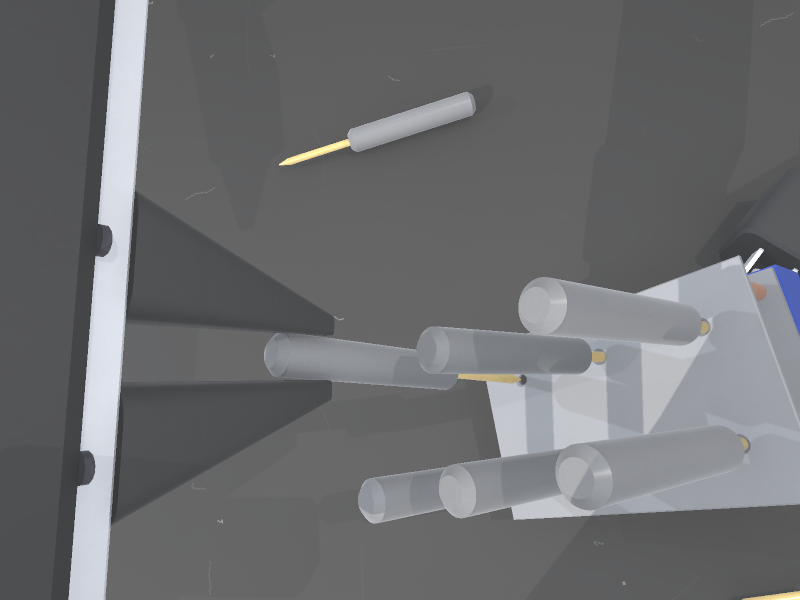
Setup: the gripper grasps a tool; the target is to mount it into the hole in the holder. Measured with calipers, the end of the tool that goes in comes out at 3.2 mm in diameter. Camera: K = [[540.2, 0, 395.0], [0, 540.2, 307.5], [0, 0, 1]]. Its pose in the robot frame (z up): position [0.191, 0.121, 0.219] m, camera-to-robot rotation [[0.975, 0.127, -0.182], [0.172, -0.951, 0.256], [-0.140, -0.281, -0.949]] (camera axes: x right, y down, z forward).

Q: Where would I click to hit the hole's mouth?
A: (521, 379)
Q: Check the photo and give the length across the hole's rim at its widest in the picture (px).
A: 10 px
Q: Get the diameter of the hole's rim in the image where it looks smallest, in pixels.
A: 8 px
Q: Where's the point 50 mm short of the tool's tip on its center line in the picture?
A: (412, 368)
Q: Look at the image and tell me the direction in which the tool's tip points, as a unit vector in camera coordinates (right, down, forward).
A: [0.76, 0.15, 0.64]
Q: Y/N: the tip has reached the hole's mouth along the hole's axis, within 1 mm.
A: Yes
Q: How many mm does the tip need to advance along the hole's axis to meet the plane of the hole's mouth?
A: 0 mm
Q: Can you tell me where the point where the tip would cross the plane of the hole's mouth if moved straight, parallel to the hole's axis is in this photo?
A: (521, 379)
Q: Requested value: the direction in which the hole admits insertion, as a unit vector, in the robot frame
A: [0.65, 0.22, -0.72]
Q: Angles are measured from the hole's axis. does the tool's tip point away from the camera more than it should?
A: yes
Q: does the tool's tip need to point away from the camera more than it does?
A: no
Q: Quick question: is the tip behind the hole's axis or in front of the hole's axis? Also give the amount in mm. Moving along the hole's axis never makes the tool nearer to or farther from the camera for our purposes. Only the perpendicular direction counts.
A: 0 mm
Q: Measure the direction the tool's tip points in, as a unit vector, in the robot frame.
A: [0.64, 0.15, -0.75]
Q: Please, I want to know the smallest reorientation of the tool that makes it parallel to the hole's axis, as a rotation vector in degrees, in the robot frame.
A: [3, -2, 2]
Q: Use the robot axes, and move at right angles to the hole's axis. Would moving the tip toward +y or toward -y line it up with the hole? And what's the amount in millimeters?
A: 0 mm
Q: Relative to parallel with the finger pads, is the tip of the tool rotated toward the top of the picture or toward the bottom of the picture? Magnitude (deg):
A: Down, 4°
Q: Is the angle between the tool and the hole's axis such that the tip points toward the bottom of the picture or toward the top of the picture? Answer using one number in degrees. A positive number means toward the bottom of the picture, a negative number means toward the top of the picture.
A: 4
